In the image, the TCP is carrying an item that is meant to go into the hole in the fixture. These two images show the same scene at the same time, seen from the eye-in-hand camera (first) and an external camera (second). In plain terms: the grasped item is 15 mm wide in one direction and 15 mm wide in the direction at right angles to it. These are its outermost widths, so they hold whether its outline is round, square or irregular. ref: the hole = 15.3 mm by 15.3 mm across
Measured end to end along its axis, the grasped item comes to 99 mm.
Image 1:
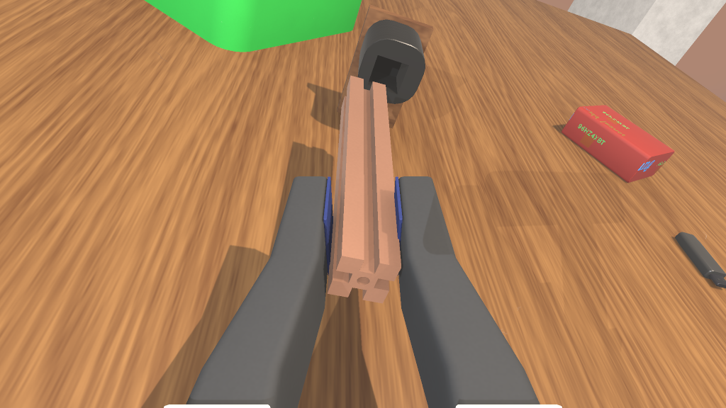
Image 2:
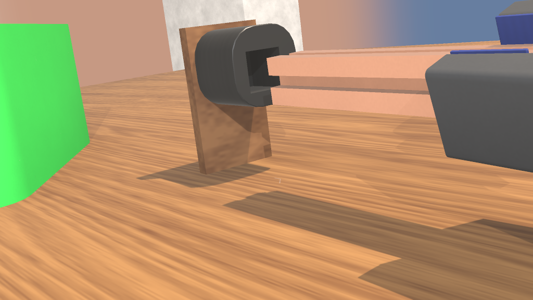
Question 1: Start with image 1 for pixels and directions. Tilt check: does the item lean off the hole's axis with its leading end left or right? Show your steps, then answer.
Leading end at (363, 96)
50 mm back along its center line: (363, 166)
If it were straight, that would be at (359, 163)
The difference has a component of 4.0 px right
At about 3.0 px/mm, that's 4.0 / 3.0 = 1.3 mm
Its tail end leans asin(1.3 / 50) = 1° that way, so its leading end points left
Answer: left

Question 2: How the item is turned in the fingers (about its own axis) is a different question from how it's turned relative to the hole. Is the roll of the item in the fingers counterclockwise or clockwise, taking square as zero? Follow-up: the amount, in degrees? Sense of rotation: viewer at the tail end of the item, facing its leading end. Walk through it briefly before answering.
Across its leading end, its midline runs from (345, 91) to (380, 100)
Square in the fingers, that would run from (345, 96) to (381, 96)
So it's rolled about 16° clockwise
Answer: 16° clockwise

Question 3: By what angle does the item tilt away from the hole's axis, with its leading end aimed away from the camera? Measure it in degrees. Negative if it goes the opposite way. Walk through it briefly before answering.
If it were straight, the item would be seen about 26° from end-on
It's seen about 27° from end-on
Its tail end leans 27 - 26 = 1° away from the camera, so its leading end points toward the camera
Answer: -1
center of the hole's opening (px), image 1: (387, 75)
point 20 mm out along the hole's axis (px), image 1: (388, 94)
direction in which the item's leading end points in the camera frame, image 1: [0.00, -0.65, 0.76]
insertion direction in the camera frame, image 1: [0.03, -0.64, 0.77]
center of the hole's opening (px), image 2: (264, 69)
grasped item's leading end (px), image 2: (287, 77)
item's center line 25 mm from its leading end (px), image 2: (342, 78)
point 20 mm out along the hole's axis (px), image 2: (298, 69)
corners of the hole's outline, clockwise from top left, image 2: (245, 51), (278, 46), (283, 86), (250, 93)
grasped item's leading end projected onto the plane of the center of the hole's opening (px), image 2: (240, 76)
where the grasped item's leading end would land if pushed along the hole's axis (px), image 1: (364, 70)

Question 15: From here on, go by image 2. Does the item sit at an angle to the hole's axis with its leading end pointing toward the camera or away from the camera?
toward

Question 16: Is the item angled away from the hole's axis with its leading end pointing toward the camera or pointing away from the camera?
toward
